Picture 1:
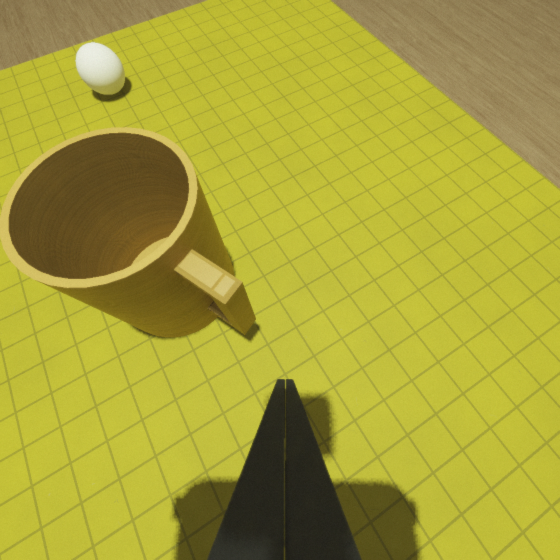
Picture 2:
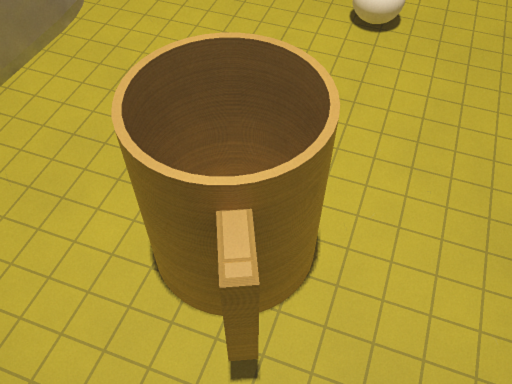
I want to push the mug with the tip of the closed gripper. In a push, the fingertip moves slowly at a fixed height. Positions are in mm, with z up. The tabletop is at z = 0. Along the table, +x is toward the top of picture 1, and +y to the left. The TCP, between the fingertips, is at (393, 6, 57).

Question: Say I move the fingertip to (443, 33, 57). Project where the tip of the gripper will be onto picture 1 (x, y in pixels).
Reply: (232, 281)

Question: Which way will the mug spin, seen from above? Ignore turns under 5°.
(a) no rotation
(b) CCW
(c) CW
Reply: b
